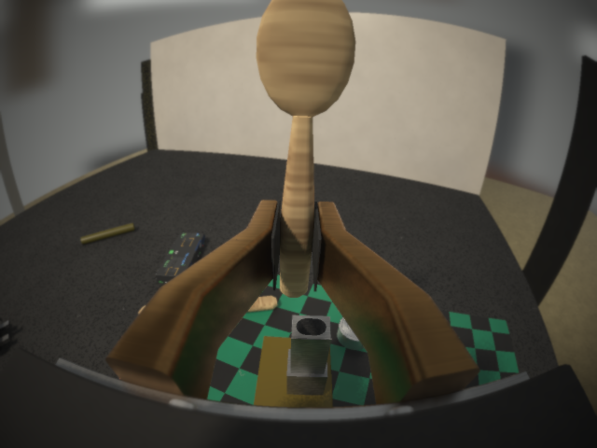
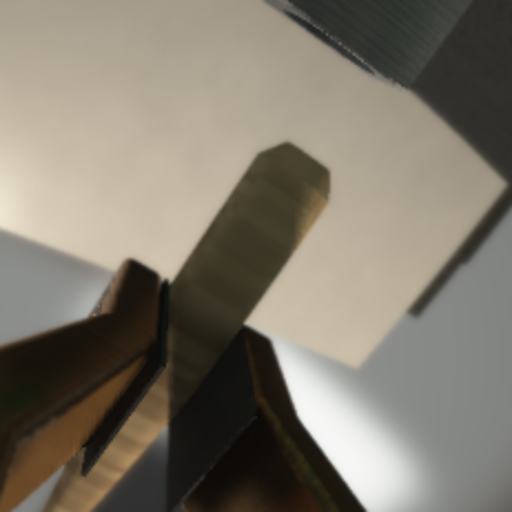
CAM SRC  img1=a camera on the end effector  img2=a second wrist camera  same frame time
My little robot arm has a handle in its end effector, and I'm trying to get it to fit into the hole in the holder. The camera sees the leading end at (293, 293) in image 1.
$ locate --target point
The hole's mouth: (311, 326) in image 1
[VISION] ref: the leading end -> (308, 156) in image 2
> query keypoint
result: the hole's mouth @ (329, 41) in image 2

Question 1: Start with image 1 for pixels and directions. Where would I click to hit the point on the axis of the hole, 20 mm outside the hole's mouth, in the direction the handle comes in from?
(314, 299)

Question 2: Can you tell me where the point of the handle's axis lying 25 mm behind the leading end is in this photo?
(295, 256)

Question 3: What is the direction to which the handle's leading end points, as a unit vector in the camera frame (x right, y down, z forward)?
[-0.04, 0.78, 0.63]

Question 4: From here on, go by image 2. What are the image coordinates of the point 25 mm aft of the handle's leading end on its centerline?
(217, 289)

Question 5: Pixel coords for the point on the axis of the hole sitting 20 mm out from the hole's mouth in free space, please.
(245, 161)

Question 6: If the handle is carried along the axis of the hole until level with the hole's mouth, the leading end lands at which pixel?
(366, 76)

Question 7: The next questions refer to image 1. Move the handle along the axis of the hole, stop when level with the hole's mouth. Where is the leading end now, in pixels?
(293, 313)

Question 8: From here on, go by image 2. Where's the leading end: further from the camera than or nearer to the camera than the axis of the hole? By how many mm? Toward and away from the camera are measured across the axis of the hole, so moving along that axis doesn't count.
further, 10.6 mm

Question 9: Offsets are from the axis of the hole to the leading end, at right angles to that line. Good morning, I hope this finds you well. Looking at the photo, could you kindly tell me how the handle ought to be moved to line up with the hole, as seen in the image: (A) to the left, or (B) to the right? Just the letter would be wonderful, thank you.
A

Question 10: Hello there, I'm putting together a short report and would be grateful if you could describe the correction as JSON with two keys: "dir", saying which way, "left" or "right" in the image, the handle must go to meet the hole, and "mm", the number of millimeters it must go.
{"dir": "left", "mm": 6.9}

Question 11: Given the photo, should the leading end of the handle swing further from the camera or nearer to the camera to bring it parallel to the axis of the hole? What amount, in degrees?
nearer, 8°

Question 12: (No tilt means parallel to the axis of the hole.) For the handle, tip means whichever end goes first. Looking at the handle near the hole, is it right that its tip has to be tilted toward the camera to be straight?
Yes

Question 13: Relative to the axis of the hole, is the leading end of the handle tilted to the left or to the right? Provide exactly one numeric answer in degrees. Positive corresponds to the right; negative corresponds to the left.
-1

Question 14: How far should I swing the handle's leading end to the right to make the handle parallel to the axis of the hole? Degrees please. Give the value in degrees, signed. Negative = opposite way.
+1

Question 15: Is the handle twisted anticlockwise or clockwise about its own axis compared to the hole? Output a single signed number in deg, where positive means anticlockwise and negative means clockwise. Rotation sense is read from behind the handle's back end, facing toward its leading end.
+4
